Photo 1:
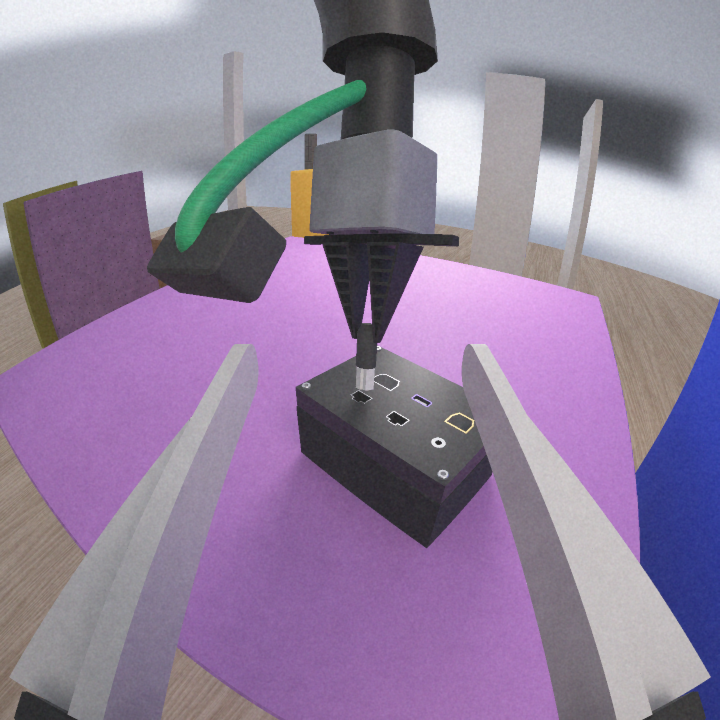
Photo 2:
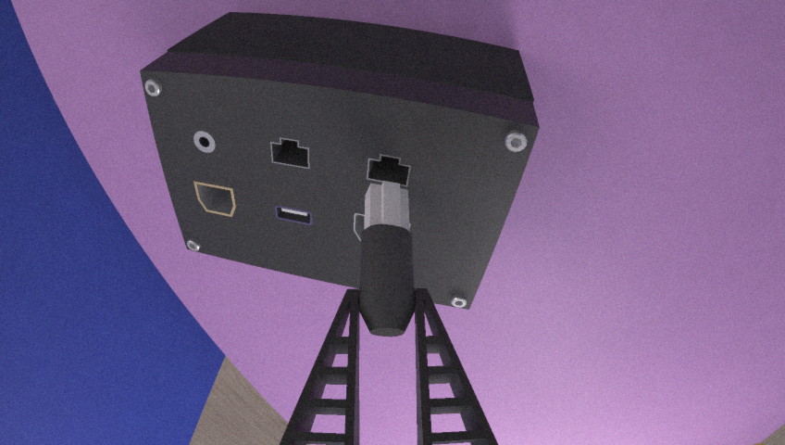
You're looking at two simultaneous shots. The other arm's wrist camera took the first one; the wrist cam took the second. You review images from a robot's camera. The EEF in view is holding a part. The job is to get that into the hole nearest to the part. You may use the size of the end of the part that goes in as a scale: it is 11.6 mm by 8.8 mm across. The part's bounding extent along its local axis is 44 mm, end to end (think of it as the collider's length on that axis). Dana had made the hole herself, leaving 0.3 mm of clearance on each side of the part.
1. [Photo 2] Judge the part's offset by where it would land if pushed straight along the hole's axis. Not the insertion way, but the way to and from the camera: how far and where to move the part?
3.5 mm closer to the camera
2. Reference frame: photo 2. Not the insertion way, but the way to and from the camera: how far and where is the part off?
3.5 mm too far from the camera
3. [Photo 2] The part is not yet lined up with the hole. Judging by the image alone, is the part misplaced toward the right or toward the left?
Toward the right
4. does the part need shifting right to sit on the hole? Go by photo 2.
no
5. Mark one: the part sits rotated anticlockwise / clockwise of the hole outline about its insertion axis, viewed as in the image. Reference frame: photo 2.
clockwise
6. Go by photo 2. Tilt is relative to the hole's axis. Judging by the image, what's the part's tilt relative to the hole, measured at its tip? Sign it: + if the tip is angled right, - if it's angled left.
-13°
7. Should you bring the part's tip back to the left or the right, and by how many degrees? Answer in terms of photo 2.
The right, 13°
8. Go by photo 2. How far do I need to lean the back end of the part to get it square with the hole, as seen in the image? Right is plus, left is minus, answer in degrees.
-13°
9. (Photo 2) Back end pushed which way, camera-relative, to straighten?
Toward the camera.
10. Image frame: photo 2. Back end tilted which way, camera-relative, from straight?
Away from the camera.
